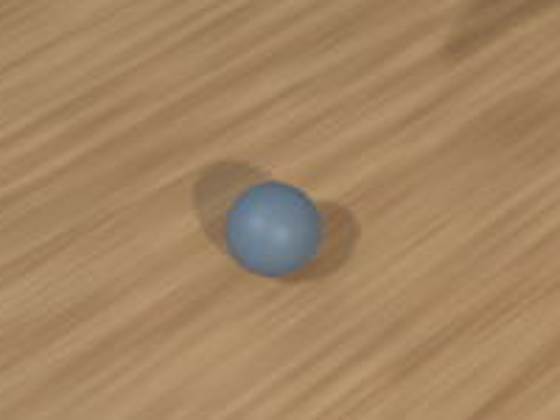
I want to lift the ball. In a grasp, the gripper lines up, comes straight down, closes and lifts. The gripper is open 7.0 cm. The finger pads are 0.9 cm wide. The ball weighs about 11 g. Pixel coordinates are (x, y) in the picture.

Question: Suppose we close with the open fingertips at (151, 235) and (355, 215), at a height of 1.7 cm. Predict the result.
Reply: It's held firmly, and lifts cleanly.
